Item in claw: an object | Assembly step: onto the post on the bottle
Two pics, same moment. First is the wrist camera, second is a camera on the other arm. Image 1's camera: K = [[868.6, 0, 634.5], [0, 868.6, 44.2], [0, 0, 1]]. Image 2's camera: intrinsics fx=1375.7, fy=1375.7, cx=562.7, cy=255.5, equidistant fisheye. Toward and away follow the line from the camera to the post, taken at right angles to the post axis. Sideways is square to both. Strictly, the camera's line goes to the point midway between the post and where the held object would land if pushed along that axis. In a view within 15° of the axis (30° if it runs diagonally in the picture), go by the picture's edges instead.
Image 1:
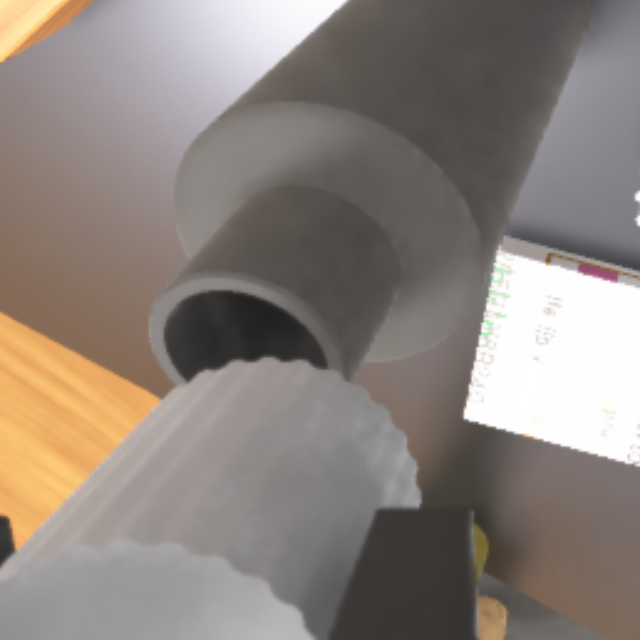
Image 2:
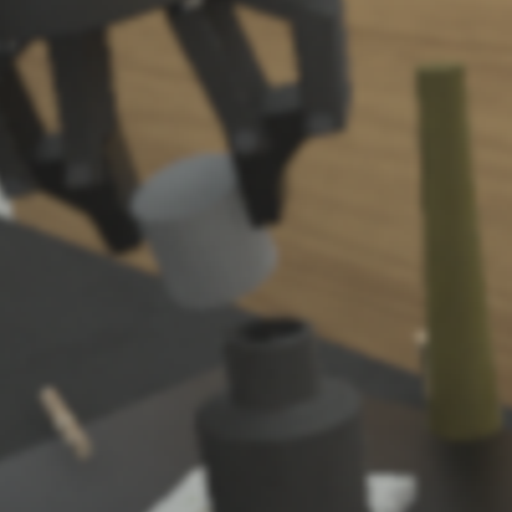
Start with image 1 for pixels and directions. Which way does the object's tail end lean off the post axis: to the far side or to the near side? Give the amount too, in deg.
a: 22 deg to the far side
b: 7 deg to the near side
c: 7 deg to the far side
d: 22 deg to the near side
d

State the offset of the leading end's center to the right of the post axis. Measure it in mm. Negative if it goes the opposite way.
8.4

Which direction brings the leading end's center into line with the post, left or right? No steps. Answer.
Left
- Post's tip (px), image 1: (246, 357)
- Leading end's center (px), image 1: (272, 497)
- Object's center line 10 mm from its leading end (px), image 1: (220, 585)
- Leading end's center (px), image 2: (223, 272)
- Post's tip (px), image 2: (267, 329)
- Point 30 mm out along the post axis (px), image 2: (252, 189)
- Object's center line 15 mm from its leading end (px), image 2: (198, 214)
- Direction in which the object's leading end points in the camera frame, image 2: [0.21, 0.79, 0.57]
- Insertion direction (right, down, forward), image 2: [0.05, 0.96, 0.28]
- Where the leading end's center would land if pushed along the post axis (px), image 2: (229, 328)
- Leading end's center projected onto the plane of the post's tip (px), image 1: (336, 381)

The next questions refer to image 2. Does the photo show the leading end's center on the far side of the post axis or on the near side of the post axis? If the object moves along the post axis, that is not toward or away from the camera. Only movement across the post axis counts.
Far side

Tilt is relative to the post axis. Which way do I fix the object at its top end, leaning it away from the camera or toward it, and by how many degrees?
Away from the camera, 17°
